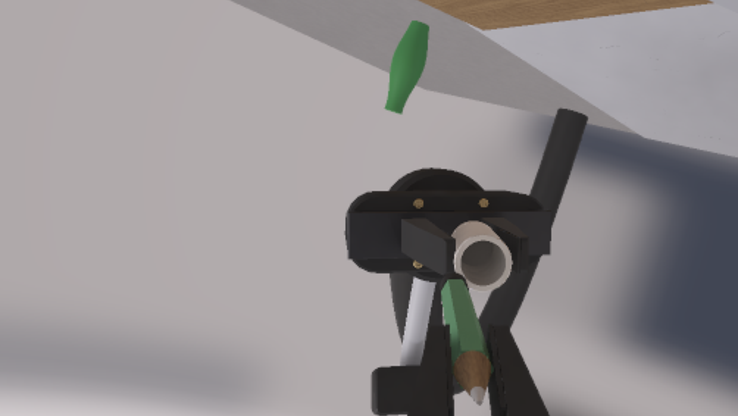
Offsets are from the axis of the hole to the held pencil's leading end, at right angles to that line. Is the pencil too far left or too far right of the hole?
left
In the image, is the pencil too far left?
Yes
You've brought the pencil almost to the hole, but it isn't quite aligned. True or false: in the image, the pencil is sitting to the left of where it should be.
True
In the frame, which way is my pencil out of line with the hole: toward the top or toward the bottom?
bottom
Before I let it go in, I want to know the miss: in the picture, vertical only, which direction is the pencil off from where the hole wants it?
Down
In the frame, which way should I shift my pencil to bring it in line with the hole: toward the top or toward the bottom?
top
